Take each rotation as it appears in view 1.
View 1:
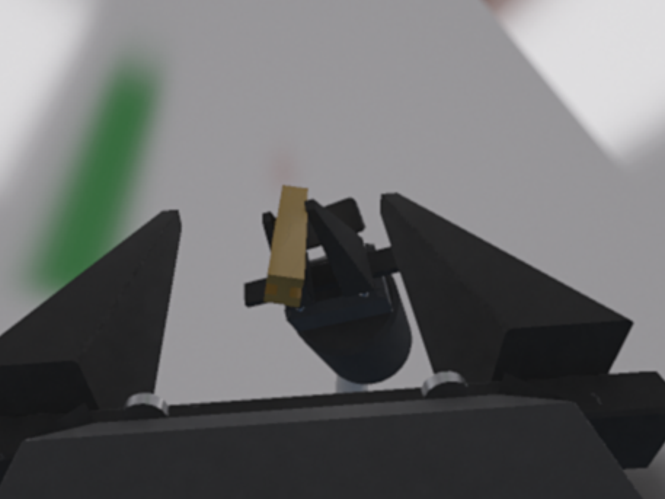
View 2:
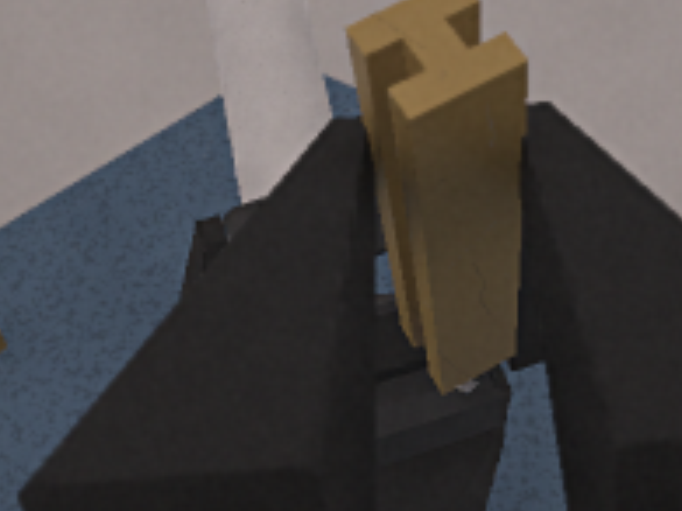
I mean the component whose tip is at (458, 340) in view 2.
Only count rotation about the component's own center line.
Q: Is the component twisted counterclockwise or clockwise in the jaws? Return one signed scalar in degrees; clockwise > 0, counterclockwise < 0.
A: 26.5
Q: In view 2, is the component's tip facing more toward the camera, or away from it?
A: away
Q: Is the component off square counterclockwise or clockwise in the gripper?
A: clockwise
